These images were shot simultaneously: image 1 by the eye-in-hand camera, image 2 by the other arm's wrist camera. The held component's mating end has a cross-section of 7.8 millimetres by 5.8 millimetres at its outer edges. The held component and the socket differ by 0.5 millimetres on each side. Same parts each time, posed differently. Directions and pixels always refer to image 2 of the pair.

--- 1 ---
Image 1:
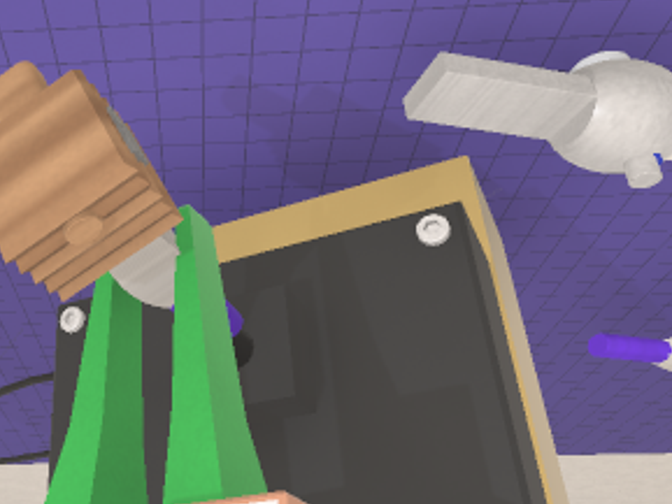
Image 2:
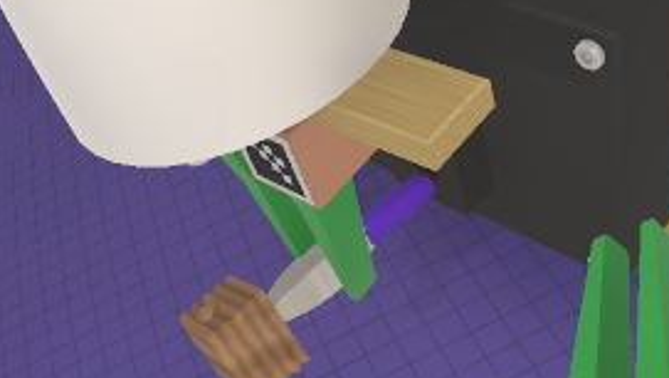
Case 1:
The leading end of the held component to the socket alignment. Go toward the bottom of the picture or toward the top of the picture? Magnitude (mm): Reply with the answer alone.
3.1 mm up
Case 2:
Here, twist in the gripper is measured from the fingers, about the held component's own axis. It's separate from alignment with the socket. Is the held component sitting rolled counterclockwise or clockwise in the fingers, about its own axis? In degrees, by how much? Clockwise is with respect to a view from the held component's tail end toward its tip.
23.5° counterclockwise
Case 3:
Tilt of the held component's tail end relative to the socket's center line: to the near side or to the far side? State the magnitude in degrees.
0.6° to the far side
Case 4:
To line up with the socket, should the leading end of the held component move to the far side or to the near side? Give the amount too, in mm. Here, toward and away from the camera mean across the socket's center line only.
3.1 mm to the near side

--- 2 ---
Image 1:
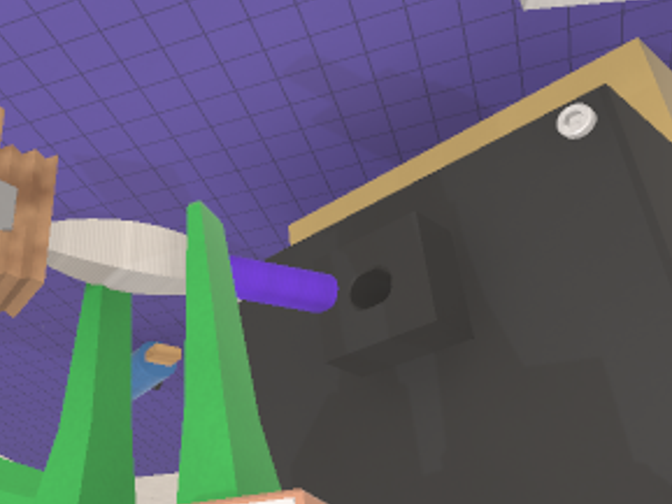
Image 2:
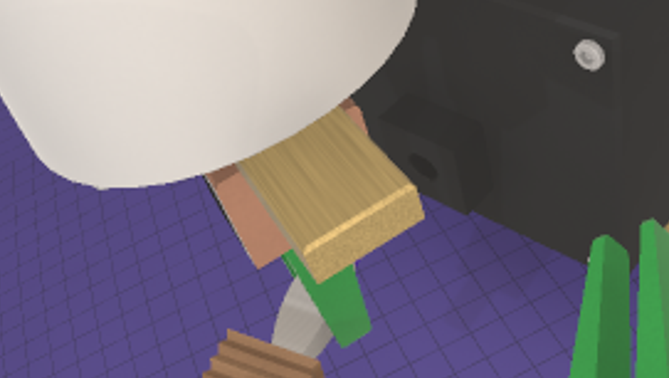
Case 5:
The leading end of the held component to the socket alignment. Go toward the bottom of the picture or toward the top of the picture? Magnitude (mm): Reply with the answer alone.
3.8 mm down
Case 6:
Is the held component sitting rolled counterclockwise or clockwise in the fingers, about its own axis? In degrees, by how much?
9.3° clockwise
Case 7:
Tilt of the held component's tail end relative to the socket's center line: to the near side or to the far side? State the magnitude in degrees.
12.8° to the near side
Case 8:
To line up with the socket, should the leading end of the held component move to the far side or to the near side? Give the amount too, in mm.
4.2 mm to the far side

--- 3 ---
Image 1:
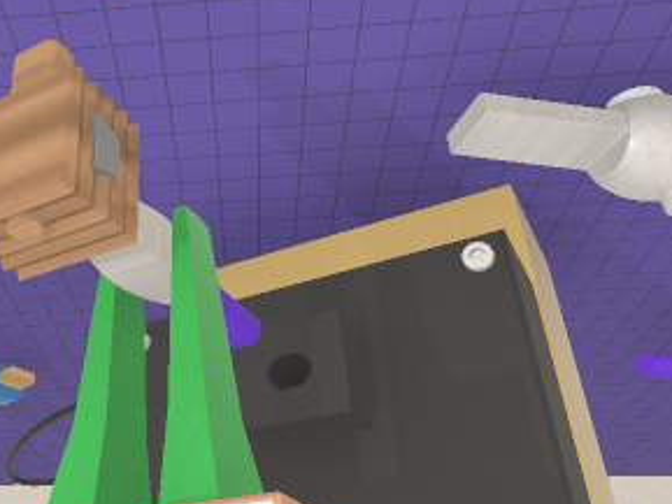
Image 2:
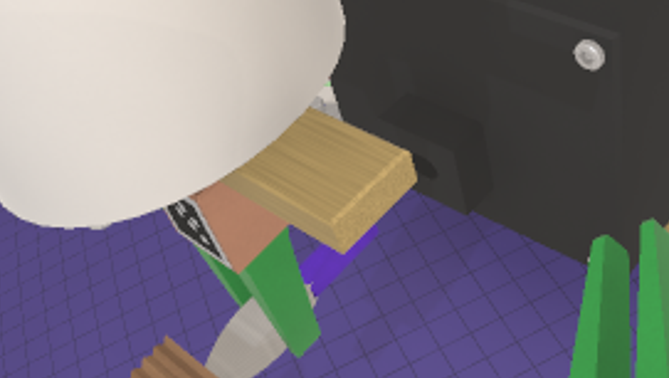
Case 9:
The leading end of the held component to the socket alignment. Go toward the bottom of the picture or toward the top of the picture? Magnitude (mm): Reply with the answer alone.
0.0 mm
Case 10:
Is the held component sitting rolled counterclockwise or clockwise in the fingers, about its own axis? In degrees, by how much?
0.0°
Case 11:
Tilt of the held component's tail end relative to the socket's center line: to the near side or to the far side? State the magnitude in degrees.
0.0°
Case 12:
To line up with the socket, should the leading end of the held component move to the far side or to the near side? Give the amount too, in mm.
0.0 mm

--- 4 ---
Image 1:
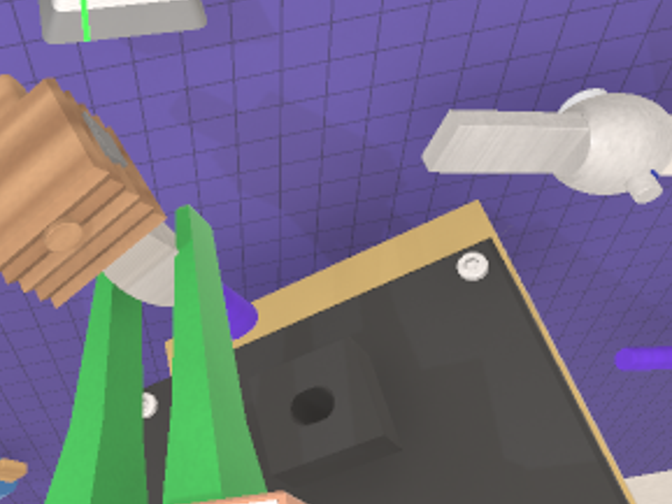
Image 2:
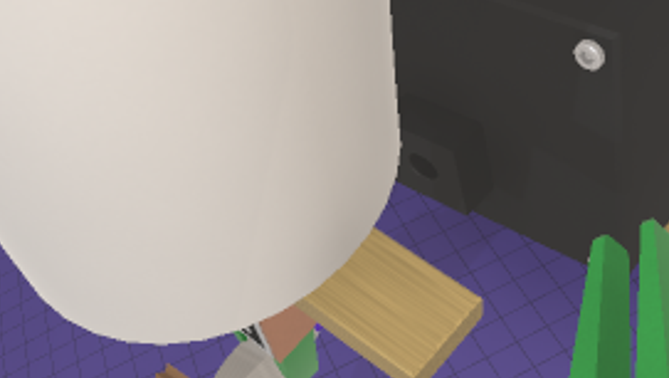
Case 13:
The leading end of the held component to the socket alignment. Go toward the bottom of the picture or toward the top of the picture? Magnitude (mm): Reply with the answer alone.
6.6 mm up
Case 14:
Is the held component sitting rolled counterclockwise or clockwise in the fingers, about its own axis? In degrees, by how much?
25.3° counterclockwise
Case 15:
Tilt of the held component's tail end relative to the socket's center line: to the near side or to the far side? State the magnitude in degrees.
4.1° to the near side
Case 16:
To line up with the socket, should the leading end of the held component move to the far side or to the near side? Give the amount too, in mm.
6.3 mm to the near side

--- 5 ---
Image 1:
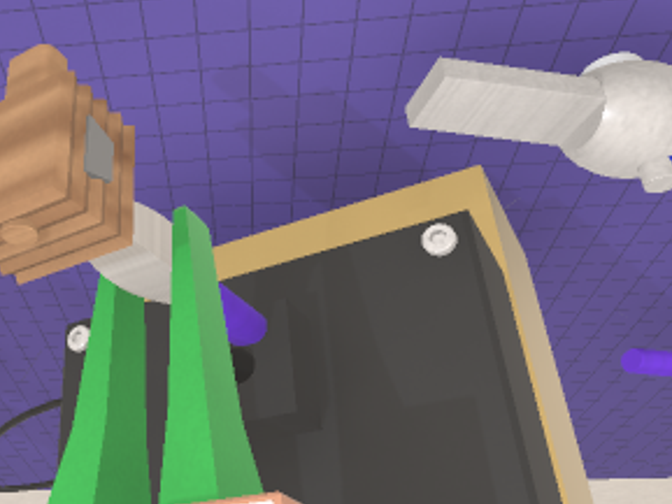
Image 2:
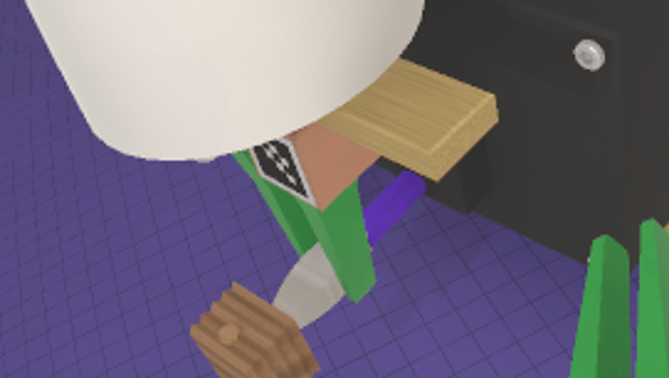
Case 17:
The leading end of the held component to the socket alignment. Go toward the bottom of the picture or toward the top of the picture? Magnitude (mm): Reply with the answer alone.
0.8 mm up
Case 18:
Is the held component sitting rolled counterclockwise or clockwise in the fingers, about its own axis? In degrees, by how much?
0.0°
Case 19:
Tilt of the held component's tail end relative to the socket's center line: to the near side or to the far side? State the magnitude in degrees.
1.8° to the near side
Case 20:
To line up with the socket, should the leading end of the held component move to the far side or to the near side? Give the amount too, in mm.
7.0 mm to the near side
